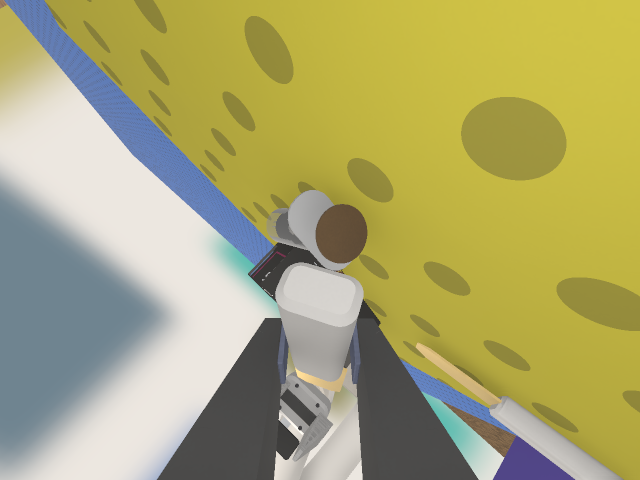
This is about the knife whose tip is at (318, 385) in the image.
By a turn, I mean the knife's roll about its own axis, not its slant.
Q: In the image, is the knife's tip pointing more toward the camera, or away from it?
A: away
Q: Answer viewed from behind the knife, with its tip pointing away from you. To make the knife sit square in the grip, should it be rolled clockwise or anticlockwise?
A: anticlockwise
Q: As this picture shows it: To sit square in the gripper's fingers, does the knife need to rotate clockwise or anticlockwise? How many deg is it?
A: anticlockwise, 18 deg
